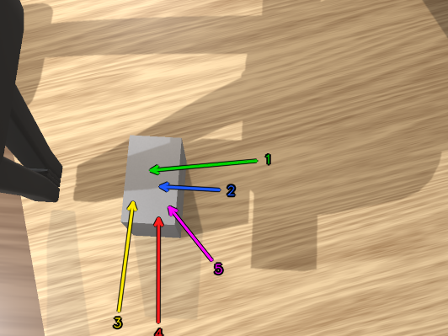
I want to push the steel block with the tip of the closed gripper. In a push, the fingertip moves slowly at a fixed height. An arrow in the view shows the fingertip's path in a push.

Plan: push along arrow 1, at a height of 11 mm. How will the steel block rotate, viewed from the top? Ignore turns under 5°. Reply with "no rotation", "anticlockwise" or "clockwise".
anticlockwise
